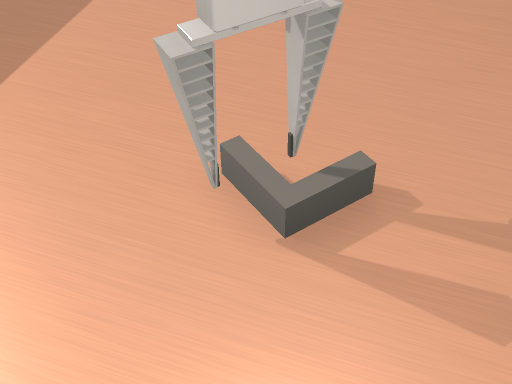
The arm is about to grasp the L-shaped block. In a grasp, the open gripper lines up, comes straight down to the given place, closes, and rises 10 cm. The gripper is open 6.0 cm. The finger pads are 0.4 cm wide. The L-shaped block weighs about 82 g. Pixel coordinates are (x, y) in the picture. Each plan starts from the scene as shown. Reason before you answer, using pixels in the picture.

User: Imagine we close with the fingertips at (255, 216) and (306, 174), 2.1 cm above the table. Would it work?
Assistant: Way in: clear.
The fingers overlap it by 1.0 cm from their tips.
Width at the pads: 1.9 cm
Once gripped, the pads press on it about 10° from head-on.
Weight: about 82 g
Center of mass: (292, 186), 2.0 cm horizontally from the middle of where it's gripped
The pads can hold that.
Answer: Yes.

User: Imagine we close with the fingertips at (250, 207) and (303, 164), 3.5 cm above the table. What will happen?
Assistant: Way in: clear.
Between the pads: nothing. They close 0.3 cm short of it.
Answer: The fingers miss it, and close on air.

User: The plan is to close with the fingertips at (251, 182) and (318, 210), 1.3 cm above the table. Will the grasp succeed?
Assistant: Way in: a finger hits the L-shaped block at (250, 162).
Answer: No.

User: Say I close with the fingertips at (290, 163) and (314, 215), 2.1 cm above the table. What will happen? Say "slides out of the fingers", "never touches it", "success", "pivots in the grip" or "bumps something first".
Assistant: Way in: clear.
The fingers overlap it by 1.0 cm from their tips.
Width at the pads: 2.0 cm
Once gripped, the pads press on it about 20° from head-on.
Weight: about 82 g
Center of mass: (292, 186), 2.1 cm horizontally from the middle of where it's gripped
The pads can hold that.
Answer: success

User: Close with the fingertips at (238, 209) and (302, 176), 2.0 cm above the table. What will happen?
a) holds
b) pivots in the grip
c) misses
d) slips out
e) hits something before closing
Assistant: Way in: clear.
The fingers overlap it by 1.2 cm from their tips.
Width at the pads: 1.8 cm
Once gripped, the pads press on it head-on.
Weight: about 82 g
Center of mass: (292, 186), 1.9 cm horizontally from the middle of where it's gripped
The pads can hold that.
Answer: a
